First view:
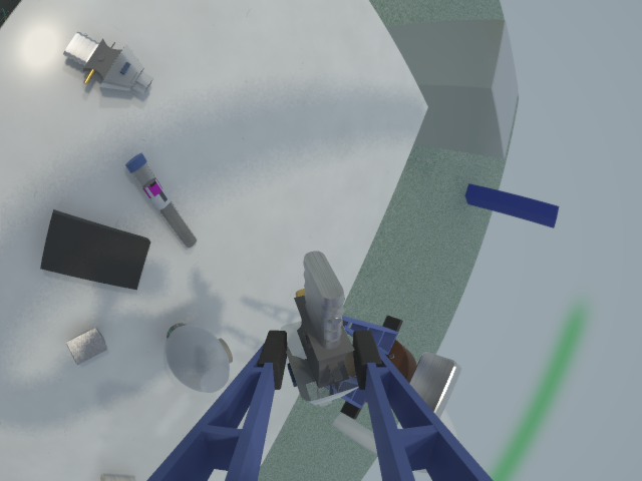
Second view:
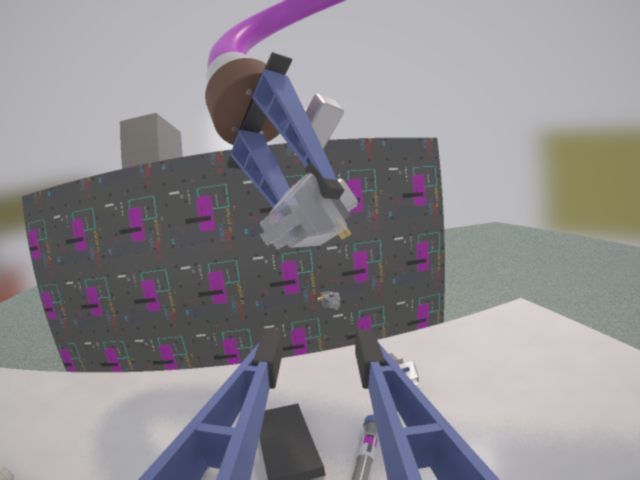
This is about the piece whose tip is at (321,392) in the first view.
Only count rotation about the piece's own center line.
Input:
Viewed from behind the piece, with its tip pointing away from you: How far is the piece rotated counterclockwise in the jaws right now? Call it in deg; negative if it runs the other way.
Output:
19
